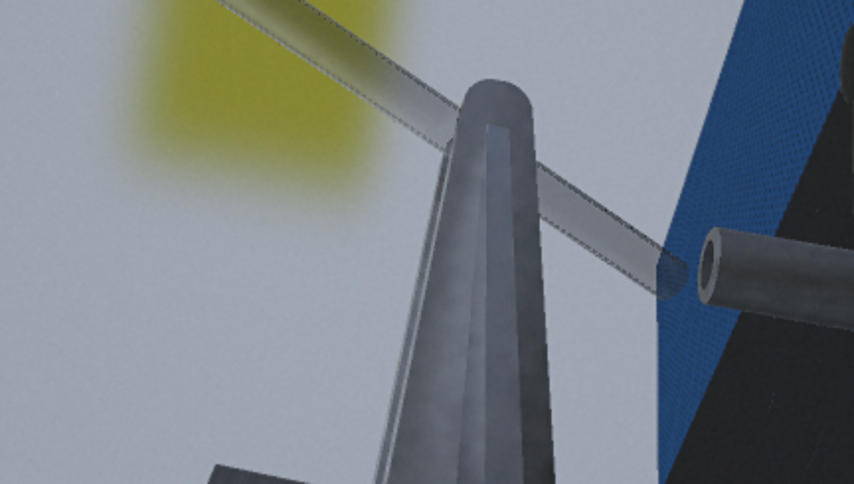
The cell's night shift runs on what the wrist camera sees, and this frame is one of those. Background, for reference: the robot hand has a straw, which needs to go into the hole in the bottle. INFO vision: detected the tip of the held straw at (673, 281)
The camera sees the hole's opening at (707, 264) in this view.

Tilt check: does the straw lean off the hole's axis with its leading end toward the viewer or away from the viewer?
Away

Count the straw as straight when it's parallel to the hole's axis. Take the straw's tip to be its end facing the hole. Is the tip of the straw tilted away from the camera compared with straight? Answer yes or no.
yes

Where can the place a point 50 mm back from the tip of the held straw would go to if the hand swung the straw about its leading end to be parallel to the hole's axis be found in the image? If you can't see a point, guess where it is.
(350, 223)

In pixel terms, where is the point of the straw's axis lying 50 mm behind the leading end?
(400, 95)

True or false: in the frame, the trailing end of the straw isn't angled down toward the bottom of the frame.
True

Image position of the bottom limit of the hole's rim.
(703, 289)

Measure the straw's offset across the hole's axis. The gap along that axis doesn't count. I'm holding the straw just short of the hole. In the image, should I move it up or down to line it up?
up

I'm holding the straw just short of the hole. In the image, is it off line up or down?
down

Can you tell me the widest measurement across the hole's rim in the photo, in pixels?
50 px

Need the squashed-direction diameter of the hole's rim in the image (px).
11 px

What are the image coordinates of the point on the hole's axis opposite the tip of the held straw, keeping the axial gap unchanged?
(680, 260)

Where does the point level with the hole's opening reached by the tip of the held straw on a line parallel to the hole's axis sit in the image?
(699, 285)

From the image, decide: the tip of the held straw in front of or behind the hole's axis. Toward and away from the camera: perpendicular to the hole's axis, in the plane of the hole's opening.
Behind

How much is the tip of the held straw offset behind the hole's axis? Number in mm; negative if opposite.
3.1
